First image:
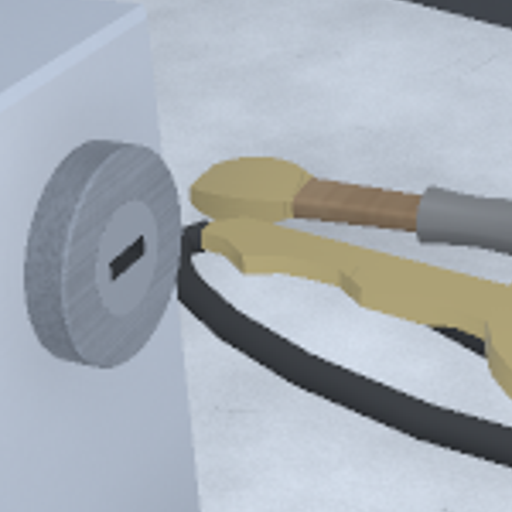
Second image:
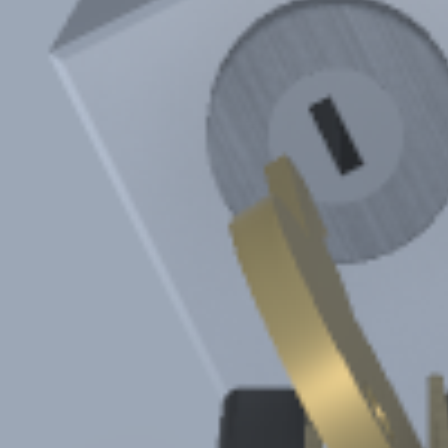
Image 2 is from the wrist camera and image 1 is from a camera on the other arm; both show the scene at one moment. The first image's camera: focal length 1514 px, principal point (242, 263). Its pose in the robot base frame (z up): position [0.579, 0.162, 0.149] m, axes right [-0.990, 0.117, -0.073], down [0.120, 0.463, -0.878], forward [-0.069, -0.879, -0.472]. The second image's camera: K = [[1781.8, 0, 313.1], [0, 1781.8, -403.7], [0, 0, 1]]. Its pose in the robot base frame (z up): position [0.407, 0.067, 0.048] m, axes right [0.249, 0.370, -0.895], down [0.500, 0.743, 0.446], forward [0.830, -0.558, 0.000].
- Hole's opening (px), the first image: (127, 257)
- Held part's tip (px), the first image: (206, 235)
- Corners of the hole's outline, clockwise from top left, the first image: (109, 263), (143, 233), (145, 252), (111, 283)
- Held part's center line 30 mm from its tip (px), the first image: (465, 304)
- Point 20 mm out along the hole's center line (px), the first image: (285, 287)
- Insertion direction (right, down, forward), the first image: [-0.89, -0.16, 0.43]
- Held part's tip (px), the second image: (292, 185)
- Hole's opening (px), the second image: (336, 135)
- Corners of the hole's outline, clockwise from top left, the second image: (307, 107), (330, 95), (364, 164), (341, 176)
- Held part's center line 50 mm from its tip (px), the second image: (350, 404)
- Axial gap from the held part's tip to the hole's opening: 10.3 mm
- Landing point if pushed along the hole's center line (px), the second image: (293, 150)
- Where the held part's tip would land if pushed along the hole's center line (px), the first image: (125, 221)

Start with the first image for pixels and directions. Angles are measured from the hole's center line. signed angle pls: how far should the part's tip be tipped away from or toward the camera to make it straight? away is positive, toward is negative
+3°

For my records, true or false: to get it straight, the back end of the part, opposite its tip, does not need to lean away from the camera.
True

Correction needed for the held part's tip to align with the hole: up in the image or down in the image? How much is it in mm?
Down, 4.0 mm

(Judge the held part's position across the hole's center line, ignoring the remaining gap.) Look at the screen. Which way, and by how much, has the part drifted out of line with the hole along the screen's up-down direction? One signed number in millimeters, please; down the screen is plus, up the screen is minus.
-4.0 mm

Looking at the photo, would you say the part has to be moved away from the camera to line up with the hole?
Yes

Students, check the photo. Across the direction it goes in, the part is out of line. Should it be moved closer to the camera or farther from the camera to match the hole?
Farther

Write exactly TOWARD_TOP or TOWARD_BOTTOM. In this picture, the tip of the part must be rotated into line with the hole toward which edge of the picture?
TOWARD_BOTTOM

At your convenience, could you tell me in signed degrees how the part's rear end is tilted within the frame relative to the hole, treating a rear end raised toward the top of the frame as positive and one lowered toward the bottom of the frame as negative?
-5°

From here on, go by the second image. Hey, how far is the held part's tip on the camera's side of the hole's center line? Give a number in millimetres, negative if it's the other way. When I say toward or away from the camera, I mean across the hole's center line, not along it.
-1.5

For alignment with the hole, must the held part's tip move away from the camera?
No

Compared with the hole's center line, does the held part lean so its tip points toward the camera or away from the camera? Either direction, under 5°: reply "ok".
ok
